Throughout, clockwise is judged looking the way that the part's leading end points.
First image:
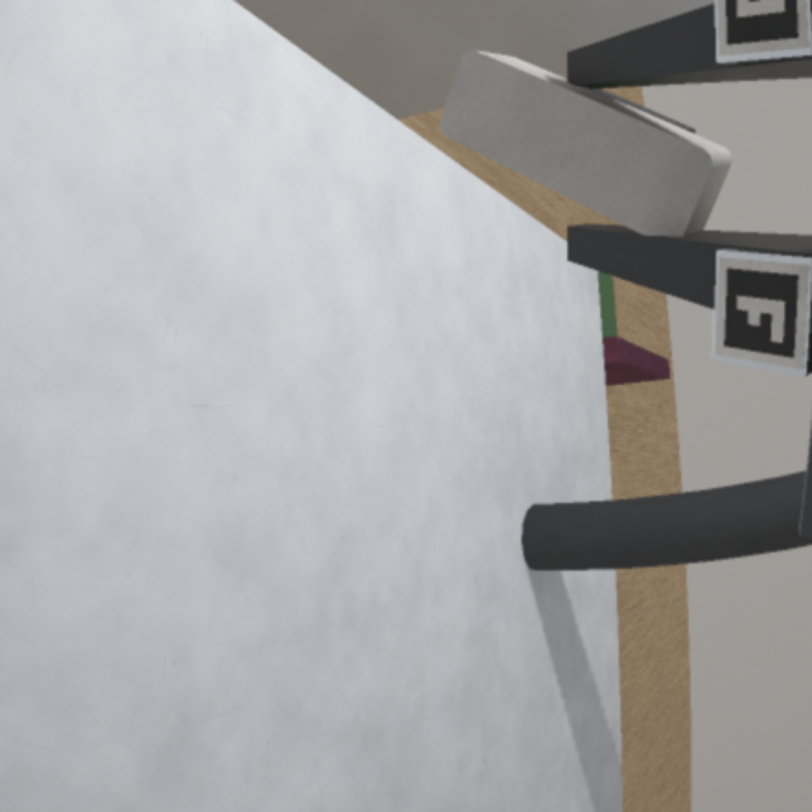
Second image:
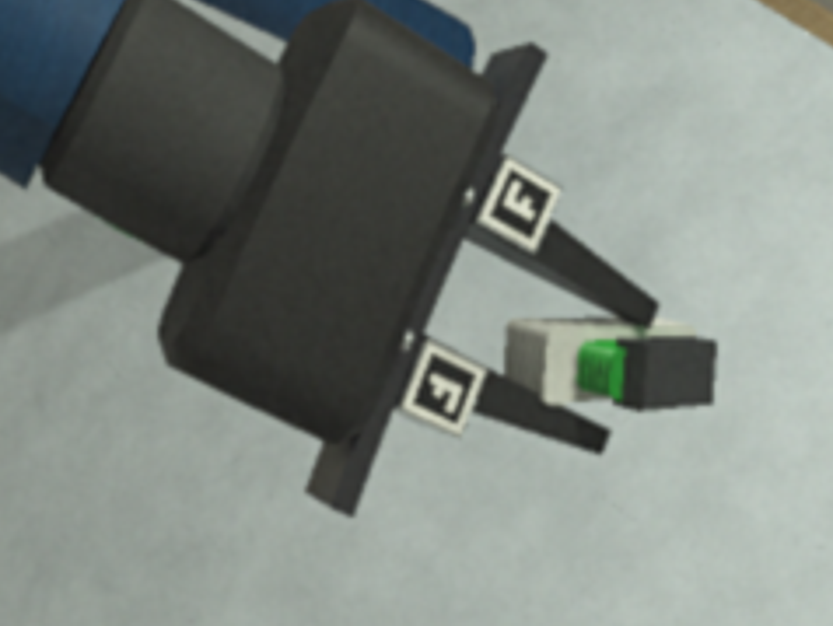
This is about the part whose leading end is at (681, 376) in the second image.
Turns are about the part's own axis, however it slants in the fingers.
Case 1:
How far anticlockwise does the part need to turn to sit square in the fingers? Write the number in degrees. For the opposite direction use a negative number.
23
